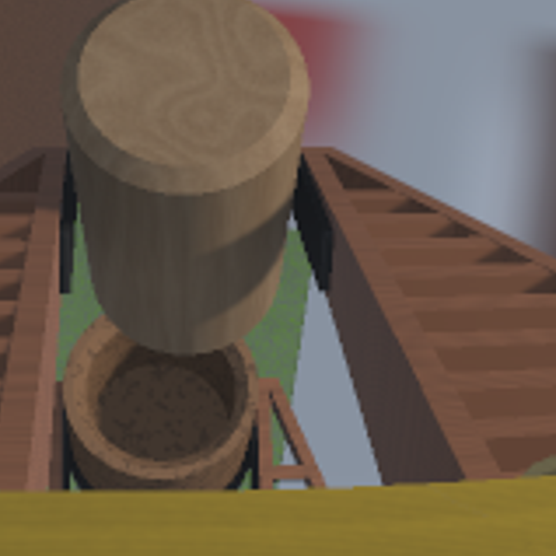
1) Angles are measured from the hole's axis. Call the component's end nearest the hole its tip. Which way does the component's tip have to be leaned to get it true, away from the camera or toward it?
Toward
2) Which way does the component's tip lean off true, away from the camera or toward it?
Away
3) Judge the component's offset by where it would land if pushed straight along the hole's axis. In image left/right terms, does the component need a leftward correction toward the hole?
Yes
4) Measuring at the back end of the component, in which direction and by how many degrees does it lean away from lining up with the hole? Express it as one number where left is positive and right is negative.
+2°
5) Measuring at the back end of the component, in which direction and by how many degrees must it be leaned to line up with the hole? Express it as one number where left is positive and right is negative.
-2°
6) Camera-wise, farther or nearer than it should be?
Nearer
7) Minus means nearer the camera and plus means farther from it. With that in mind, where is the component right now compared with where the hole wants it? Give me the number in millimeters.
-3.5 mm
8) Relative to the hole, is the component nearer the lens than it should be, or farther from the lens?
Nearer
